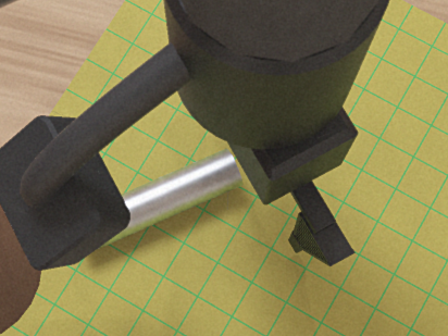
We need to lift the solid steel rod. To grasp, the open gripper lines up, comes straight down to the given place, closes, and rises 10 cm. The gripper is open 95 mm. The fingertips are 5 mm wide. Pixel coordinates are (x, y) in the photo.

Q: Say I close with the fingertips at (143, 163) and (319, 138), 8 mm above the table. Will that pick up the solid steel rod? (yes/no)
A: no
